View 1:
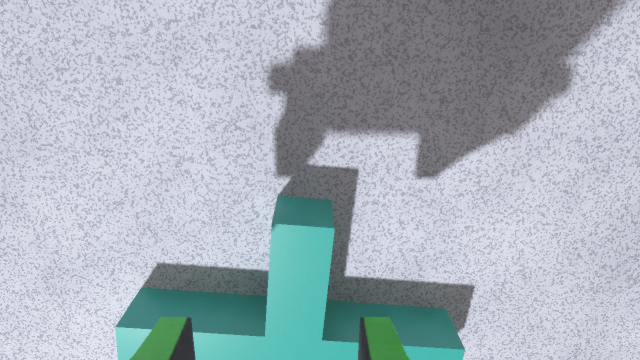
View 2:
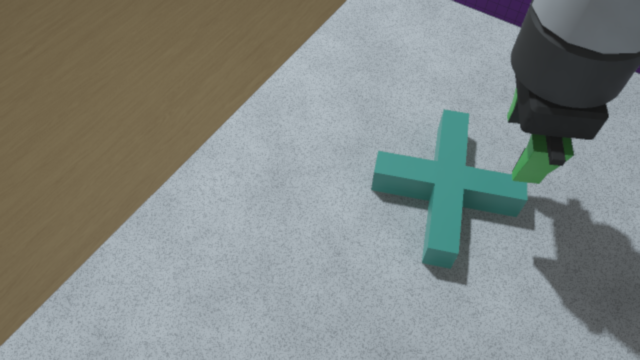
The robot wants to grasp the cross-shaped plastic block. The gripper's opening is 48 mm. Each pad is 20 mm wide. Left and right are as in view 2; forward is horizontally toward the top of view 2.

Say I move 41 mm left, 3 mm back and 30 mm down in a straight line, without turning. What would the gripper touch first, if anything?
Nothing
